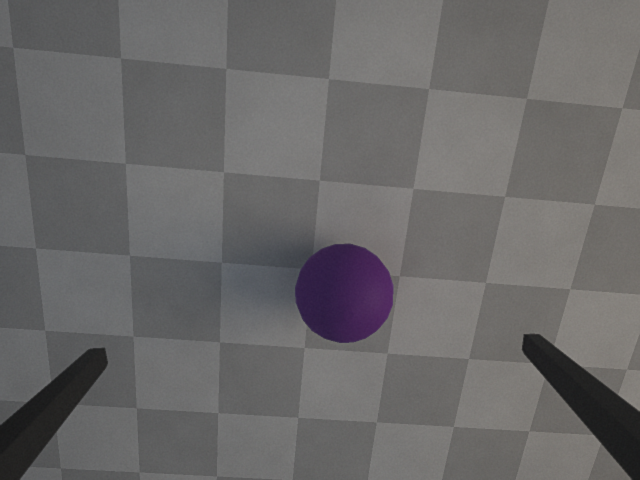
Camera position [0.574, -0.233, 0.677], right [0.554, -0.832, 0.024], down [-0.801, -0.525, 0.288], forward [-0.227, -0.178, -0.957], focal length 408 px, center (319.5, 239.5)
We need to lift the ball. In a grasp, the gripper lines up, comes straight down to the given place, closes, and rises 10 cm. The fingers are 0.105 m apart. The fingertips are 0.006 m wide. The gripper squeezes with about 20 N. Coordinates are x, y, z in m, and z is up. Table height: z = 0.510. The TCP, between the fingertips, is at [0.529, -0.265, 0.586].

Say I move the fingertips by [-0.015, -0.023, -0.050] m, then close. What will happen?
It slips out as the fingers close.
